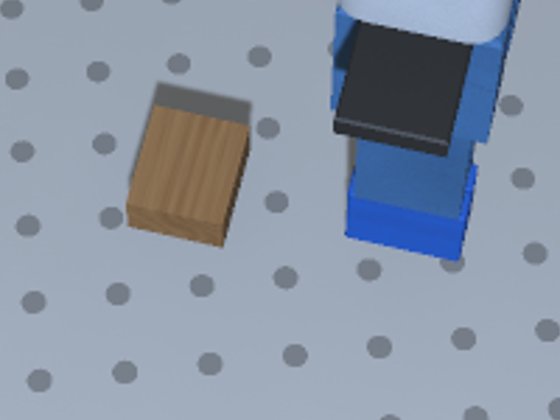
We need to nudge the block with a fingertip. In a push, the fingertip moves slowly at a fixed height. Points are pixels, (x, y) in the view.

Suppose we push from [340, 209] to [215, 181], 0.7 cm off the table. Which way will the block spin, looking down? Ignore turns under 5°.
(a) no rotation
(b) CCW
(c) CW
a
